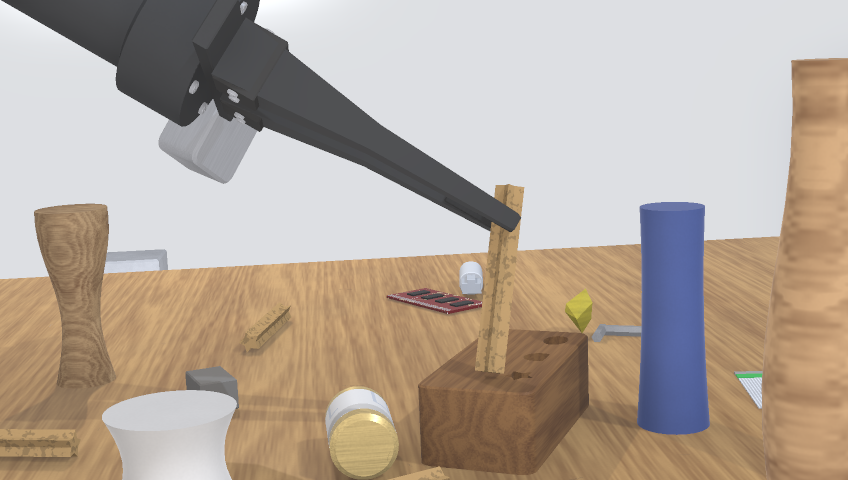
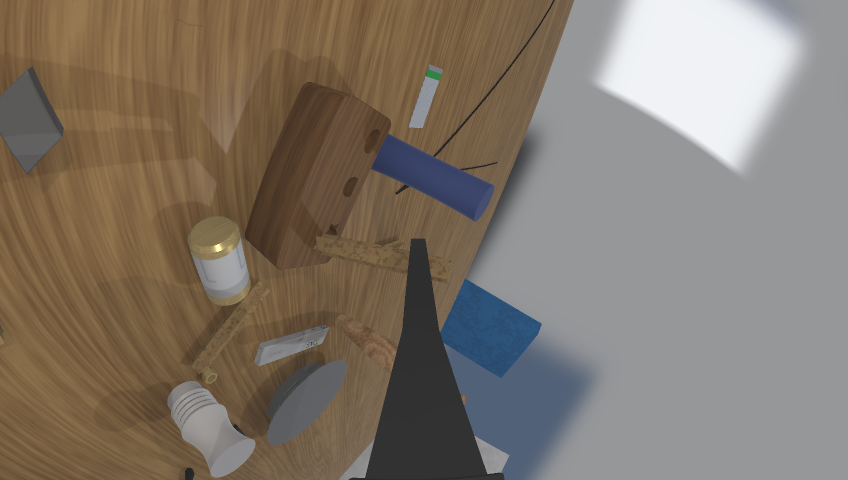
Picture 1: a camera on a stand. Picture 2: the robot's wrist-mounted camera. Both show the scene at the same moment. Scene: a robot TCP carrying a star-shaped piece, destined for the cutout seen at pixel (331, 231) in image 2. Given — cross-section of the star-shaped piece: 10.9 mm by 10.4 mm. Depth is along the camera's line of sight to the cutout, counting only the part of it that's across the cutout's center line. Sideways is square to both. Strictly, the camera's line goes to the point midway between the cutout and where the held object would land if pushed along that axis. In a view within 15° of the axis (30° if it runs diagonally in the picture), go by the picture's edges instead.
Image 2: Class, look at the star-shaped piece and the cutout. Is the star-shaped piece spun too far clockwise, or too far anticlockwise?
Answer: anticlockwise
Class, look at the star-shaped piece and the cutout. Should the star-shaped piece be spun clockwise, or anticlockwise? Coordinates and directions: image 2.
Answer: clockwise
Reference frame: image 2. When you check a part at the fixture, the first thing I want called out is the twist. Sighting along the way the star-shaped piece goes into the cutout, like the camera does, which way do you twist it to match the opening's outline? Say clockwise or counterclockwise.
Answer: clockwise
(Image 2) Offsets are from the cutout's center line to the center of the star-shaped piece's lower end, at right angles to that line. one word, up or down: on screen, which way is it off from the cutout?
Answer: down
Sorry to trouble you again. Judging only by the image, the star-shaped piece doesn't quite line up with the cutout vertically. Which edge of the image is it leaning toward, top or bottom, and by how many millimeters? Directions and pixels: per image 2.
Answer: Bottom, 8.9 mm
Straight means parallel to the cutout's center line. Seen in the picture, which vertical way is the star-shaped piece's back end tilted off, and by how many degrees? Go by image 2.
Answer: Up, 18.4°
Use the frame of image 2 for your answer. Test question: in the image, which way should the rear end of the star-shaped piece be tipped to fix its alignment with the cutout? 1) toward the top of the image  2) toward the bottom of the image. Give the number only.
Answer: 2
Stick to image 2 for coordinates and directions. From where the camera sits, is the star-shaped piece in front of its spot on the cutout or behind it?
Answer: in front
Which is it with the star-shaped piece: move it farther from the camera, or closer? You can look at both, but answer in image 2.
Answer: Move it farther from the camera, 6.4 mm.
